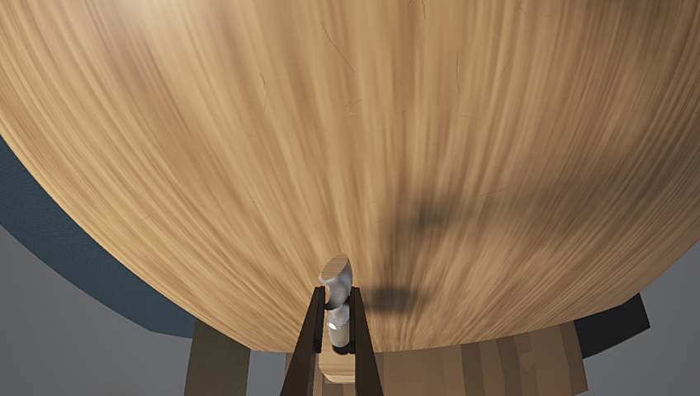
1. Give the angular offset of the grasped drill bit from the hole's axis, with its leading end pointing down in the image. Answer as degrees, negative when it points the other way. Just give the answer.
0.3
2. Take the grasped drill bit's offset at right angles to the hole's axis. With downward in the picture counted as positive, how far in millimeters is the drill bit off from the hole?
-3.4 mm
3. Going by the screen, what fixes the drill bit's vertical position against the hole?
Bring it lower
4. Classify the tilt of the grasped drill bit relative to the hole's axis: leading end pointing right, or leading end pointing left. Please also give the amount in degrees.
1.4 degrees left
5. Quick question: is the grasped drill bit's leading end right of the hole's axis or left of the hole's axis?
Left
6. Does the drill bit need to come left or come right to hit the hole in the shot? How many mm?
Right, 1.5 mm
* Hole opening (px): (342, 345)
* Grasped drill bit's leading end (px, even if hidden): (340, 338)
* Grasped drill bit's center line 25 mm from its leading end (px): (339, 328)
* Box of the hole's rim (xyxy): [333, 336, 352, 354]
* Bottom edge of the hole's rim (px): (342, 354)
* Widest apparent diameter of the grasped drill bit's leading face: 16 px
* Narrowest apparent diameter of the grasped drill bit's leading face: 14 px
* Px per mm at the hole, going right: 1.5
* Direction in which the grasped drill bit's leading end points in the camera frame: [-0.01, 0.65, 0.76]
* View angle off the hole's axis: 12.1 degrees
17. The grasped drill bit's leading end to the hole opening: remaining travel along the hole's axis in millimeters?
Unclear from nearly end-on: probably 0 to 11 mm. A look from the side would help.
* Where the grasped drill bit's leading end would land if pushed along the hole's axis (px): (340, 340)
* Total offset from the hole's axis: 3.7 mm
